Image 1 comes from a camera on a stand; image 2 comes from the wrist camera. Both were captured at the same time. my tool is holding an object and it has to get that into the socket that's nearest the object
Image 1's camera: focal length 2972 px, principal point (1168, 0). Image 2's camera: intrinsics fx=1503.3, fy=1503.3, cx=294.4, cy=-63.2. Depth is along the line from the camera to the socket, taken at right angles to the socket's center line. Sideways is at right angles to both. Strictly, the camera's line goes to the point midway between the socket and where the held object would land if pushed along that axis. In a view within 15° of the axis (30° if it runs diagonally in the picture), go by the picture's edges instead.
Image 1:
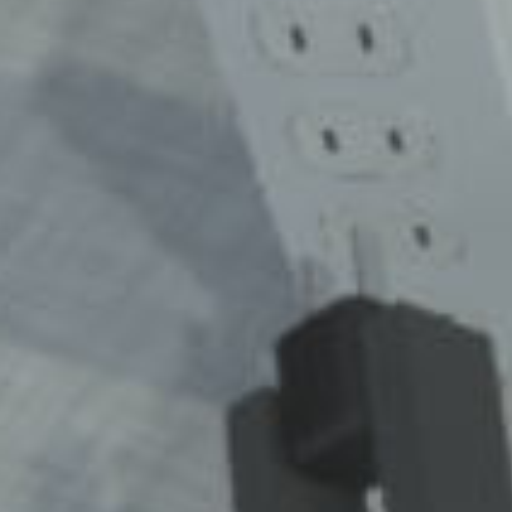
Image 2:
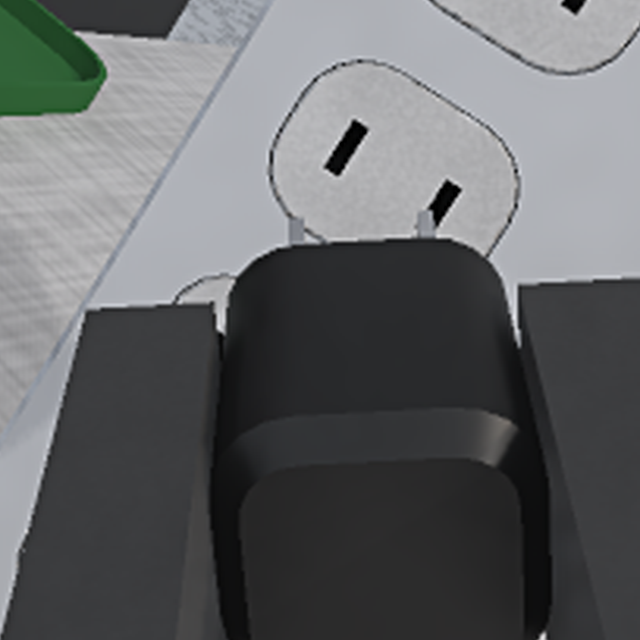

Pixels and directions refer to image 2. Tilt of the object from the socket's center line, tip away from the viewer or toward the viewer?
Toward

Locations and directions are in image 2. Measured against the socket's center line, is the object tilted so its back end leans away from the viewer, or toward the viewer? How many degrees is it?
7.3 degrees away

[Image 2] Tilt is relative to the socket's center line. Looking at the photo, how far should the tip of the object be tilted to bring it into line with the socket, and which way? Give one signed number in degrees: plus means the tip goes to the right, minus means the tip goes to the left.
14.1°

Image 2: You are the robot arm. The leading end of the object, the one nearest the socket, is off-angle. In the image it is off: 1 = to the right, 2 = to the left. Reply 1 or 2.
2

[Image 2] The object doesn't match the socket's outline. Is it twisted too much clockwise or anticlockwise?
anticlockwise

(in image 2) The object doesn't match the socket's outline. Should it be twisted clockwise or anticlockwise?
clockwise

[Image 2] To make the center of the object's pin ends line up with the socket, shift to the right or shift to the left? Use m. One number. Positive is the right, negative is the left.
0.000
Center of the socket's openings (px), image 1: (363, 141)
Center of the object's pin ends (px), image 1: (340, 245)
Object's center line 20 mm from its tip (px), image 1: (351, 334)
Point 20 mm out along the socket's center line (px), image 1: (344, 223)
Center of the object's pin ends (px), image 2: (361, 241)
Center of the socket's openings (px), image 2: (392, 178)
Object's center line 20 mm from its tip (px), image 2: (369, 355)
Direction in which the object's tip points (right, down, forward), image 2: [0.01, -0.31, 0.95]
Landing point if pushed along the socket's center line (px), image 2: (392, 177)
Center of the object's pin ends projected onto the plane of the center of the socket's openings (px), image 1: (363, 141)

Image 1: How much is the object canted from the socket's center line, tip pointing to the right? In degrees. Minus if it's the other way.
-15.9
